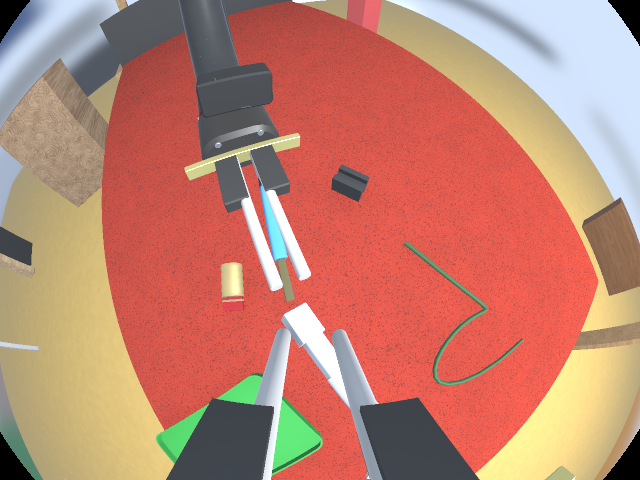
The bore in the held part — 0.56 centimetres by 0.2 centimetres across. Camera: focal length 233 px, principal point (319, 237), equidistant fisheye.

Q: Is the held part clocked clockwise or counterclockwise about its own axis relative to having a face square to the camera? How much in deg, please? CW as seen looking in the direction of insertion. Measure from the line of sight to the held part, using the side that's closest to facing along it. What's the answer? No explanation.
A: clockwise, 20°

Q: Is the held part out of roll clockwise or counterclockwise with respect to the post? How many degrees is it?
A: clockwise, 16°

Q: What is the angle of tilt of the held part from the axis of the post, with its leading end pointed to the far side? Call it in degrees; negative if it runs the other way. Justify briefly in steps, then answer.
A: If it were straight, the held part would be seen about 82° from end-on
It's seen about 79° from end-on
Its rear end leans 82 - 79 = 3° to the near side, so its leading end points to the far side
Answer: 3

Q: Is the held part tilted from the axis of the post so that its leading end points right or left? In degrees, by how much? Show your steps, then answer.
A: Leading end at (293, 311)
30 mm back along its center line: (326, 357)
If it were straight, that would be at (307, 365)
The difference has a component of 19.5 px right
At about 1.95 px/mm, that's 19.5 / 1.95 = 10.0 mm
Its rear end leans asin(10.0 / 30) = 19° that way, so its leading end points left
Answer: left, 19°

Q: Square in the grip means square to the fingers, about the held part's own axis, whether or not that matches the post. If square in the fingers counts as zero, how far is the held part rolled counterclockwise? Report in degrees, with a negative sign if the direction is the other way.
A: -16

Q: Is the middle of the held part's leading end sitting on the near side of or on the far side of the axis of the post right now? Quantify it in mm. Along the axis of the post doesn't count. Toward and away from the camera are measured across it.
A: Can't tell exactly from this view: probably between 12.0 mm to the near side and 1.0 mm to the far side. A closer look or another angle would help.

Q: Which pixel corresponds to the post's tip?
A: (290, 300)

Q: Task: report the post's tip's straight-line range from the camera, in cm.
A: 13.1 cm

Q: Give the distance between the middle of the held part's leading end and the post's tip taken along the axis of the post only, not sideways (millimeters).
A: 6.6 mm

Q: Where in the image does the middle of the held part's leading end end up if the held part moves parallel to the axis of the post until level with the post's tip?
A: (290, 299)
